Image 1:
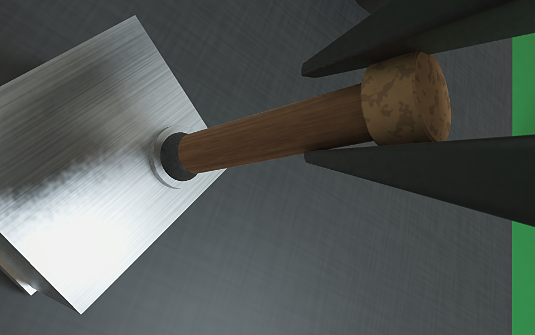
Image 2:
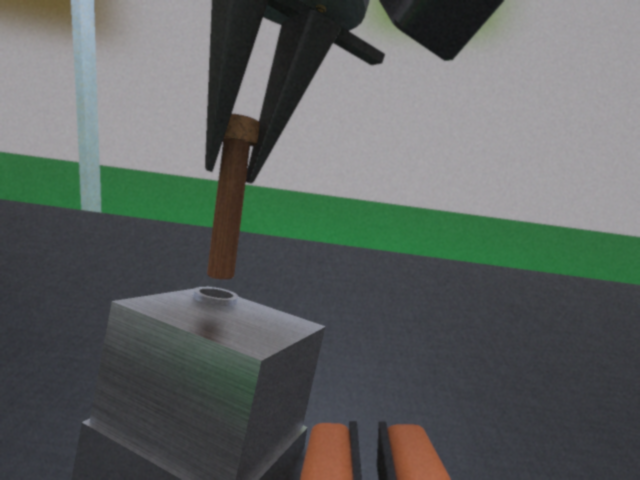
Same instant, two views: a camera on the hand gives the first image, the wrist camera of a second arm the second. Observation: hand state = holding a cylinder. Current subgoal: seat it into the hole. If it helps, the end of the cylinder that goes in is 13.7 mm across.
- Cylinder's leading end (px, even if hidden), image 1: (192, 154)
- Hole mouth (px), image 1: (182, 156)
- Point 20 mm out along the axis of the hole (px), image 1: (215, 151)
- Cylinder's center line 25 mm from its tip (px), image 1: (244, 141)
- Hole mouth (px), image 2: (216, 293)
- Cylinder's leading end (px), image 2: (220, 277)
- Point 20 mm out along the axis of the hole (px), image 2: (224, 255)
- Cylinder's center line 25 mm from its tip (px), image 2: (226, 229)
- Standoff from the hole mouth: 8.6 mm
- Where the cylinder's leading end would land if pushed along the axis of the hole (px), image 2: (216, 293)
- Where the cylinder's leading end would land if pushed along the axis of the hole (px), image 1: (178, 156)
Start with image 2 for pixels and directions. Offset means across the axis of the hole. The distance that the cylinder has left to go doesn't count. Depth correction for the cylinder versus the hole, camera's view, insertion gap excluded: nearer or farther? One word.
farther
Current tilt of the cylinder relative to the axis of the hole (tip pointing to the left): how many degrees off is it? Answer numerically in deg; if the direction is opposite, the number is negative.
-5
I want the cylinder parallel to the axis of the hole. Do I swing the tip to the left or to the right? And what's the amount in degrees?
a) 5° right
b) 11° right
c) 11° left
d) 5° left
d
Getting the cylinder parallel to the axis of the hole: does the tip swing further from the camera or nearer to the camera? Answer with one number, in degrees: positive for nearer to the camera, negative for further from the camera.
-3
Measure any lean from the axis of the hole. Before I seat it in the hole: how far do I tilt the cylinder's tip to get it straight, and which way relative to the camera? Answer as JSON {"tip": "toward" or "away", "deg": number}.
{"tip": "away", "deg": 3}
